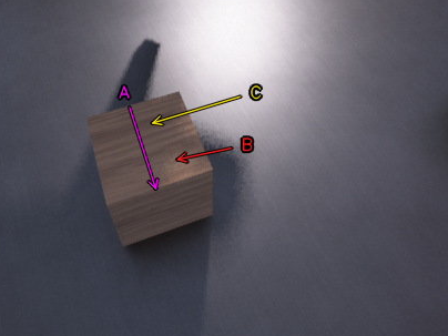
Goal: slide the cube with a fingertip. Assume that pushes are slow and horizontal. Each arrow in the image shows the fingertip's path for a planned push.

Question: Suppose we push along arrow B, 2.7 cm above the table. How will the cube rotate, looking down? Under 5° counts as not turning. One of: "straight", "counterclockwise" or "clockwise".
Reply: straight
